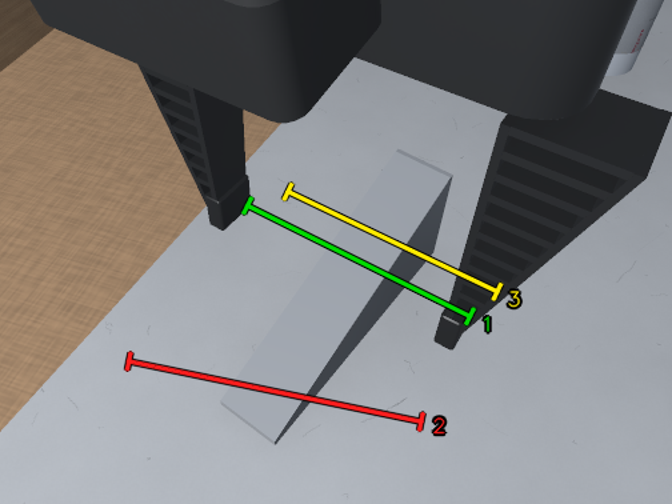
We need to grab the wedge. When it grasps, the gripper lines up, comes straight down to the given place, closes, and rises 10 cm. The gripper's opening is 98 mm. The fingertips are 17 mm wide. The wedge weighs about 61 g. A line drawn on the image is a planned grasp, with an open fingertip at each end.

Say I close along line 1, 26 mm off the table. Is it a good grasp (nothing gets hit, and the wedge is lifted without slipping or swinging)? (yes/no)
yes
